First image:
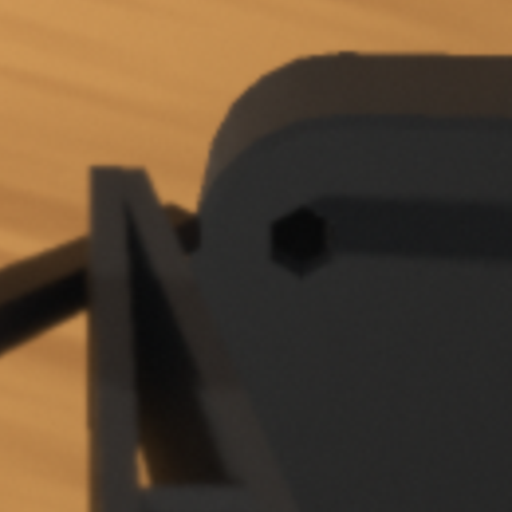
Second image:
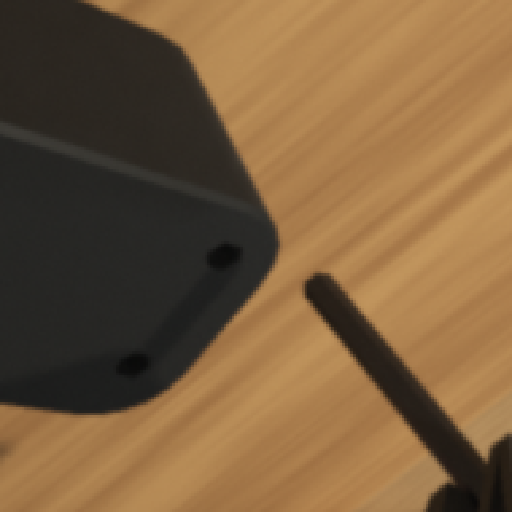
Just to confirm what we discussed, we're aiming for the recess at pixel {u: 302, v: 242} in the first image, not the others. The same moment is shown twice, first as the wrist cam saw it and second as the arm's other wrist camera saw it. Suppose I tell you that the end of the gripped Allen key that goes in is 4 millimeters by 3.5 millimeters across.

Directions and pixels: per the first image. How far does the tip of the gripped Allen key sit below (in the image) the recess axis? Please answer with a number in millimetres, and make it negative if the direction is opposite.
-2.8

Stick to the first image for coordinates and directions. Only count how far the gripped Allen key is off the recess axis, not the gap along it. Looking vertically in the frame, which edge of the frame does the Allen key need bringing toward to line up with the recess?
The bottom edge

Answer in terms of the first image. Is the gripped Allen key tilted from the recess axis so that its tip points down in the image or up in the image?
down

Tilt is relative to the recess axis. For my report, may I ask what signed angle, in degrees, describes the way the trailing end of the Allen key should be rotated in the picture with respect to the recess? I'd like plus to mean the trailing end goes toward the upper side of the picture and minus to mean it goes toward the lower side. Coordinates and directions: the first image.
-6°

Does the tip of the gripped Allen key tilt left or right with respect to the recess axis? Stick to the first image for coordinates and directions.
right

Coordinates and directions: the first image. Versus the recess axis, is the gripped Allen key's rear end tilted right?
no

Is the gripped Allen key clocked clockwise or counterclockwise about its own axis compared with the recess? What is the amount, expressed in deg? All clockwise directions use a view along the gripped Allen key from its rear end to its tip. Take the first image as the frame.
6 deg counterclockwise

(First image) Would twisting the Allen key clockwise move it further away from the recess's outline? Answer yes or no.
No

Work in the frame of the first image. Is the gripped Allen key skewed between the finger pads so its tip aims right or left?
right
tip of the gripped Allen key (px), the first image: (174, 232)
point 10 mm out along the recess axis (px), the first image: (302, 273)
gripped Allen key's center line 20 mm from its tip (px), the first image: (113, 260)
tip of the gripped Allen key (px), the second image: (315, 283)
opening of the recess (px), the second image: (223, 257)
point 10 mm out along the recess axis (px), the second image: (250, 315)
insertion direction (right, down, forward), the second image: [-0.44, -0.71, 0.55]
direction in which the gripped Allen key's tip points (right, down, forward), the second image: [-0.59, -0.63, 0.50]
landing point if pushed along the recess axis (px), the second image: (280, 215)
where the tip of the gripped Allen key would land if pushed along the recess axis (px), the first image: (183, 199)

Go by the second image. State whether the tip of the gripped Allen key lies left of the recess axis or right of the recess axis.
right

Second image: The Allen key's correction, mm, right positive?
-8.4 mm
